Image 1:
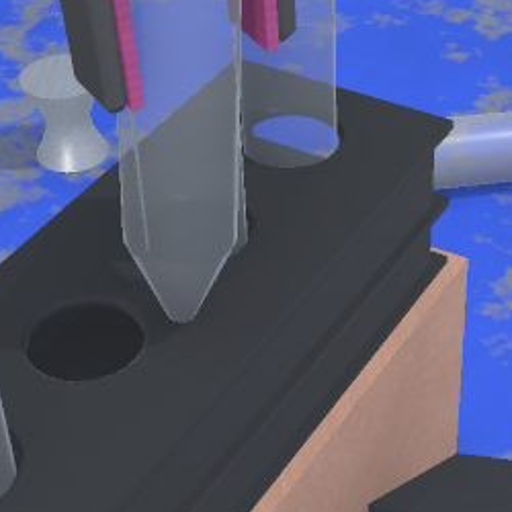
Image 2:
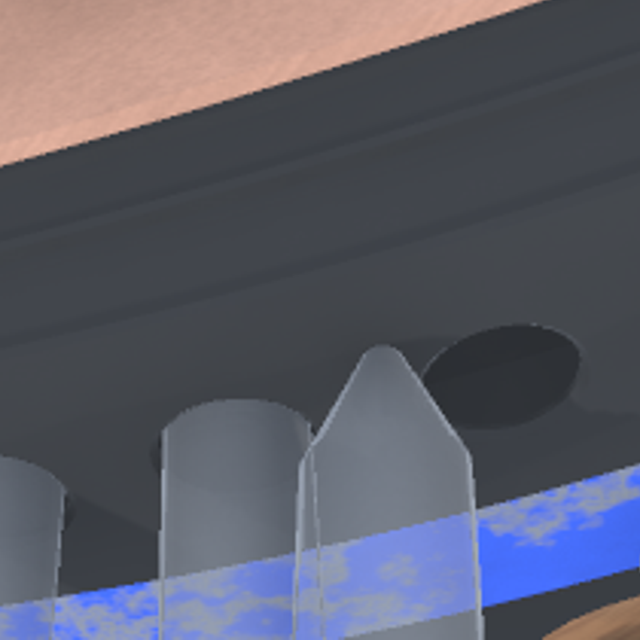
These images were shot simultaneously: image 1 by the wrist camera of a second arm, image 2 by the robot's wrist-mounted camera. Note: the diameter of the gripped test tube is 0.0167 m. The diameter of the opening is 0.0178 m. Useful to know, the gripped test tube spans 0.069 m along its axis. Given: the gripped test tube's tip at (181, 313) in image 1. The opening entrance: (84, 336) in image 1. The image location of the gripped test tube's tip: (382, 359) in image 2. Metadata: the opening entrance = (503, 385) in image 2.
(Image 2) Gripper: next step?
Swing the gripped test tube's rear end 4° right, pivoting on its tip. Move the gripped test tube 12.1 mm right and 8.8 mm away from the camera. Then guide it straight in.
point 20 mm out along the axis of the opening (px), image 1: (67, 231)
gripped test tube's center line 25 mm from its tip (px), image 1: (179, 176)
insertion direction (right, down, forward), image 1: [0.01, 0.76, 0.65]
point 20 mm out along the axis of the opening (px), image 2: (533, 537)
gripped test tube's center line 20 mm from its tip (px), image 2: (386, 514)
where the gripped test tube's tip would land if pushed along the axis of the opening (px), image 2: (382, 356)
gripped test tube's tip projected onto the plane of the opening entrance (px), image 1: (181, 315)
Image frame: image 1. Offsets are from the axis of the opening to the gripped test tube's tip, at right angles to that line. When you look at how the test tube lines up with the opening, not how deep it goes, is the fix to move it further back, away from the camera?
No
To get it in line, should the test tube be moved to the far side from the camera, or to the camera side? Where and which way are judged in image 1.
To the camera side, 1.8 mm.
